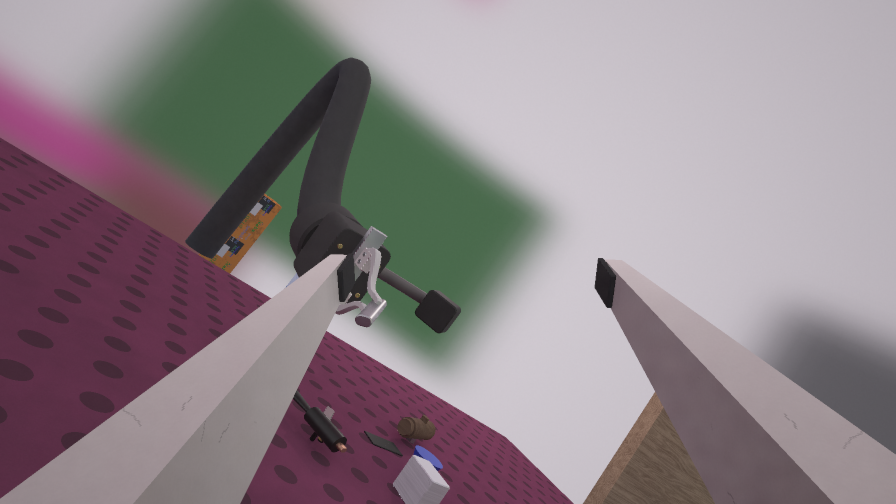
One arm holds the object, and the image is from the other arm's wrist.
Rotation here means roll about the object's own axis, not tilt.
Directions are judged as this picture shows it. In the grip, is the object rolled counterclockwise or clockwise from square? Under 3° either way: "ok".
counterclockwise

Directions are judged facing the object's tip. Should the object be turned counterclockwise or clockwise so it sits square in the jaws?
clockwise

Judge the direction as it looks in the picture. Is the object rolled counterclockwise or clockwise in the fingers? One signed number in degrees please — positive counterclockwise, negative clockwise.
21

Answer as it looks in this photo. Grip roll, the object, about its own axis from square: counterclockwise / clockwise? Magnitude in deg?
counterclockwise, 21°
